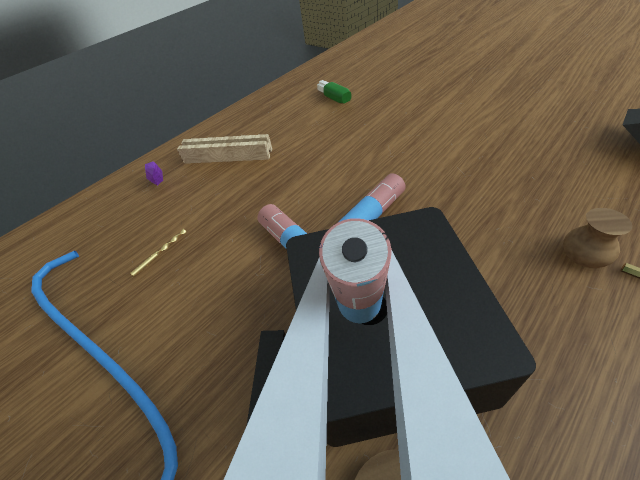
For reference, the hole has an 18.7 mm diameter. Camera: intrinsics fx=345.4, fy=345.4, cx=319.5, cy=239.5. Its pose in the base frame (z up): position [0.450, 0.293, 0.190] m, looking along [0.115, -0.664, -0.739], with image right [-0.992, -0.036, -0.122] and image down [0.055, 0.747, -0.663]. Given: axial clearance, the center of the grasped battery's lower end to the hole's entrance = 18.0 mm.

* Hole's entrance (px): (368, 307)
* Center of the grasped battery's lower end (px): (359, 301)
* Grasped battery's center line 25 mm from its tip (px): (358, 287)
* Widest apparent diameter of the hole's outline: 39 px
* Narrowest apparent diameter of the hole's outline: 34 px
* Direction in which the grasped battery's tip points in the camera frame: [0.12, 0.36, 0.92]
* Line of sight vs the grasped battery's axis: 11°
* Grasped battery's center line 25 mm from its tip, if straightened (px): (356, 266)
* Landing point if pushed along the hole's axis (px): (360, 322)
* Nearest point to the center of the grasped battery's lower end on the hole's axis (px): (367, 286)
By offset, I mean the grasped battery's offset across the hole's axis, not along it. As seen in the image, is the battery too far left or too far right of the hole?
Too far left
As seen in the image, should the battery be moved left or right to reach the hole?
Right
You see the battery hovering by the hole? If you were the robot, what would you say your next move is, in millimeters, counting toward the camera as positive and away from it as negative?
-7.7 mm
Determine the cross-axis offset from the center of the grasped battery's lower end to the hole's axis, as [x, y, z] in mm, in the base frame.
[-3.9, -7.7, 0.0]
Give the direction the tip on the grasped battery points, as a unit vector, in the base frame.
[0.00, -0.35, -0.94]
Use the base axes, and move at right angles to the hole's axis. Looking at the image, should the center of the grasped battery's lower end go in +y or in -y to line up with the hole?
-y
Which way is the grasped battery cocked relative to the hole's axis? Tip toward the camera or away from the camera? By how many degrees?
Away, 20°
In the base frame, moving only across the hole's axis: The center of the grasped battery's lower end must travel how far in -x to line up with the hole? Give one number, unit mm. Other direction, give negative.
3.9
